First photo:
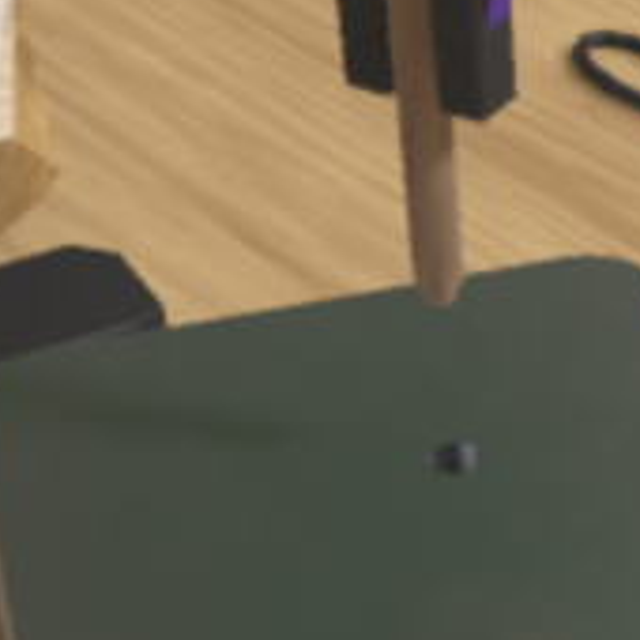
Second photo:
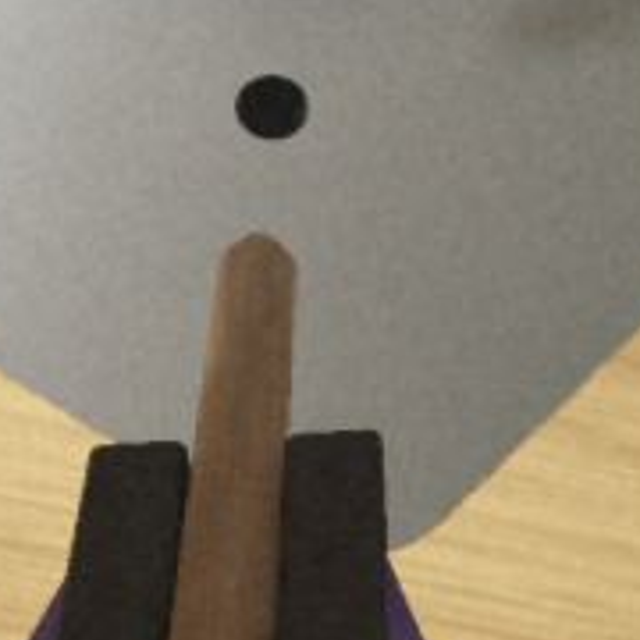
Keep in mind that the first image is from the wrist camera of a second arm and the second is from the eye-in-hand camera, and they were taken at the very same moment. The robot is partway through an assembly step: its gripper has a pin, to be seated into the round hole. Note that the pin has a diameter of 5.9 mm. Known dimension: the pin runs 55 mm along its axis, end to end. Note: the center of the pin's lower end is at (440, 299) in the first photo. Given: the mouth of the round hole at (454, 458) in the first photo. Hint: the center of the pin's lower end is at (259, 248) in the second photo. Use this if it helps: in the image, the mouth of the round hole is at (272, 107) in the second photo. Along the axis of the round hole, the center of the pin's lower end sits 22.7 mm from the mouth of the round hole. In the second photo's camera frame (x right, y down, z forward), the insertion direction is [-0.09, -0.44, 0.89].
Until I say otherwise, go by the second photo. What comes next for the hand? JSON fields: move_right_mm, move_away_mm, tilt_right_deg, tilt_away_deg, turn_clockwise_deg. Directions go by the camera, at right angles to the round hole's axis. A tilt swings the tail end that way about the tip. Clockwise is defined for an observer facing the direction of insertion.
{"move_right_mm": 0.1, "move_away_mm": 0.0, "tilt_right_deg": 0, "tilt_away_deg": 0, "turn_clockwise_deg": 0}
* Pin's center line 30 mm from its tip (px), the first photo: (420, 61)
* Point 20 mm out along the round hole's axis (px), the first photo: (441, 319)
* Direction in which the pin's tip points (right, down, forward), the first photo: [-0.02, 0.76, 0.65]
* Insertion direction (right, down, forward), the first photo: [-0.02, 0.76, 0.65]
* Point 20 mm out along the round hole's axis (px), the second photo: (262, 229)
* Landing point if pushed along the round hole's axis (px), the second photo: (271, 107)
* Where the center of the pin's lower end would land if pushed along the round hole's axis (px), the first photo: (454, 458)
